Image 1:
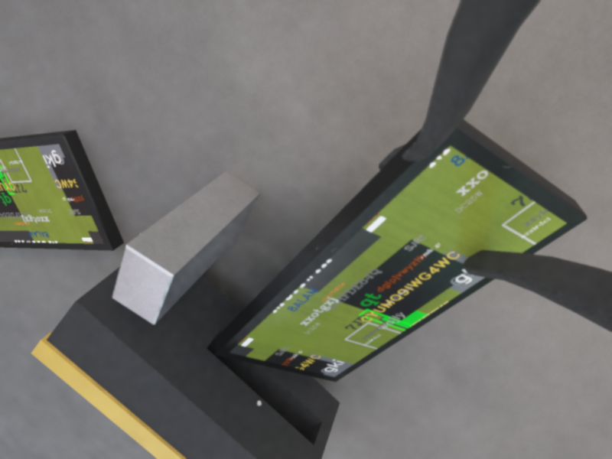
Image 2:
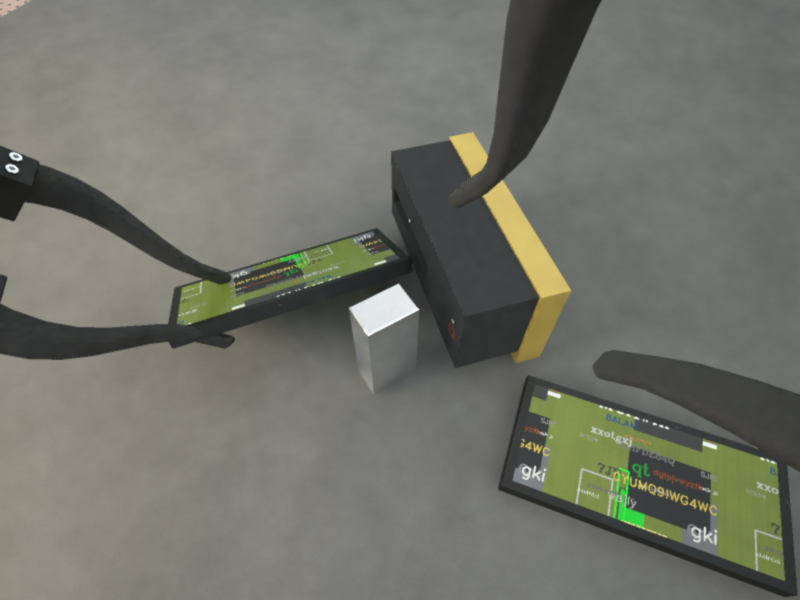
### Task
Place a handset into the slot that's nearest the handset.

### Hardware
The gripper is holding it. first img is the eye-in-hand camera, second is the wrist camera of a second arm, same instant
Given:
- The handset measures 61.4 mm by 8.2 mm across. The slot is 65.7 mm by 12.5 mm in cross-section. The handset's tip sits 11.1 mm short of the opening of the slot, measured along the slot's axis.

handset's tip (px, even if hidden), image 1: (279, 361)
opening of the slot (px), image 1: (267, 386)
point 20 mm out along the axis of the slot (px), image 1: (294, 371)
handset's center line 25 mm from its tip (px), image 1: (311, 336)
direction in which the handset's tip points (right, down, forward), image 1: [-0.58, 0.60, 0.56]
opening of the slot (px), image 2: (409, 231)
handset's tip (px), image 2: (394, 247)
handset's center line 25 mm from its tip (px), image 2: (354, 260)
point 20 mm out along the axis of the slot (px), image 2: (377, 238)
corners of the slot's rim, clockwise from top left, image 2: (394, 186), (427, 265), (426, 279), (394, 201)
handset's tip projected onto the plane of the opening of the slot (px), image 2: (412, 243)
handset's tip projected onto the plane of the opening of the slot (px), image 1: (264, 370)

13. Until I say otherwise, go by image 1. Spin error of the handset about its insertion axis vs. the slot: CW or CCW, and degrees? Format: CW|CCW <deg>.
CCW 28

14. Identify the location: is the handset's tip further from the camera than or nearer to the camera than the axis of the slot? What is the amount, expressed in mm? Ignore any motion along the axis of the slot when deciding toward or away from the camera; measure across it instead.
further, 3 mm

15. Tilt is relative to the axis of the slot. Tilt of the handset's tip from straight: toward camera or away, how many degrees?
Away, 2°

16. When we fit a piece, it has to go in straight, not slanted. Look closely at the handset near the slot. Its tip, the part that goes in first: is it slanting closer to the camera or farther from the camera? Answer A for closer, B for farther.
B

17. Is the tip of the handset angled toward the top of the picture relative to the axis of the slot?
no

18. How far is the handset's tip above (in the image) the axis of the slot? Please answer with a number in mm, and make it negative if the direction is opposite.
+7

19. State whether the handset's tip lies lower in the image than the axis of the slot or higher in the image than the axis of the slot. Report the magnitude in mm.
higher, 7 mm

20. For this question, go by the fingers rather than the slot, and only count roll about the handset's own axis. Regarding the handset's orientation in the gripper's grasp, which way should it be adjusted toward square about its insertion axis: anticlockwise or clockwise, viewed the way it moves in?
Clockwise

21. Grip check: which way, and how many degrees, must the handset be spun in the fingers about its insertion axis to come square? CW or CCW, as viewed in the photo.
CW 28°

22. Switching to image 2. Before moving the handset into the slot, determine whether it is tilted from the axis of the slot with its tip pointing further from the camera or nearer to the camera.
further

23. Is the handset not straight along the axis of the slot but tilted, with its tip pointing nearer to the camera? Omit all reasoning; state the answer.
no

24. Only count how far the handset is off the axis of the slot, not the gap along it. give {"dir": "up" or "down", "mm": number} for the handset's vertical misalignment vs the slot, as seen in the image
{"dir": "down", "mm": 8}

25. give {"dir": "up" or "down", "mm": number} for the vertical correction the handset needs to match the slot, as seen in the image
{"dir": "up", "mm": 8}
